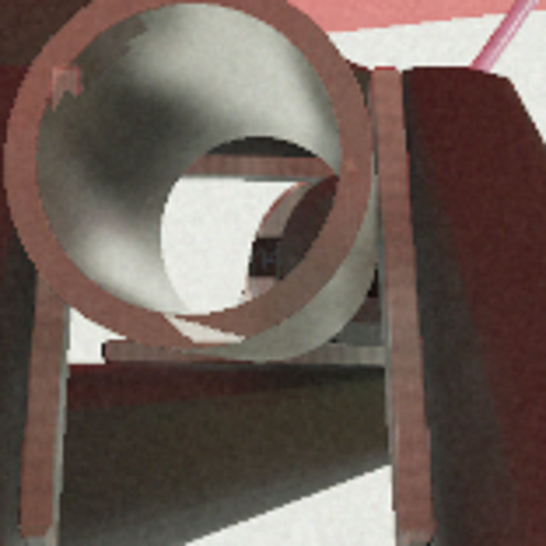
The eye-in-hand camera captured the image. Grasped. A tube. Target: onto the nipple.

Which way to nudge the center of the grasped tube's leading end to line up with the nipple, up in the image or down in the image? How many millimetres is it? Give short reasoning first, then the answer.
Leading end at x=259, y=235, nipple at x=371, y=251
Gap along the axis ≈ 11.2 mm
Pushed straight on, it lands at x=256, y=247
Its miss has a component of 4.9 px up in the image
Scale that way ≈ 11.66 px/mm
Offset = 4.9 / 11.66 = 0.4 mm
Answer: Down, 0.4 mm
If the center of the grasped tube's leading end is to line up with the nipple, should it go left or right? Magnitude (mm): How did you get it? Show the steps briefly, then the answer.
Leading end at x=259, y=235, nipple at x=371, y=251
Gap along the axis ≈ 11.2 mm
Pushed straight on, it lands at x=256, y=247
Its miss has a component of 114.8 px left
Scale that way ≈ 11.32 px/mm
Offset = 114.8 / 11.32 = 10.1 mm
Answer: Right, 10.1 mm
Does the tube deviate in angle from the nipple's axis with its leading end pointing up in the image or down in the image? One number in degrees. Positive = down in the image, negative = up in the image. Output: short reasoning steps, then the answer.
Leading end at x=259, y=235
30 mm back along its center line: x=222, y=194
If it were straight, that would be at x=268, y=194
The difference has a component of 0.1 px up in the image
At about 15.95 px/mm, that's 0.1 / 15.95 = 0.0 mm
Its tail end leans asin(0.0 / 30) = 0° that way
Answer: 0
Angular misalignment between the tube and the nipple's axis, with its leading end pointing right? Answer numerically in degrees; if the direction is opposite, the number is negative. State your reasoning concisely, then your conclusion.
Leading end at x=259, y=235
30 mm back along its center line: x=222, y=194
If it were straight, that would be at x=268, y=194
The difference has a component of 45.9 px left
At about 15.65 px/mm, that's 45.9 / 15.65 = 2.9 mm
Its tail end leans asin(2.9 / 30) = 6° that way, so its leading end points right
Answer: +6
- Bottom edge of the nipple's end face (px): x=374, y=324
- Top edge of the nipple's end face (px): x=368, y=180
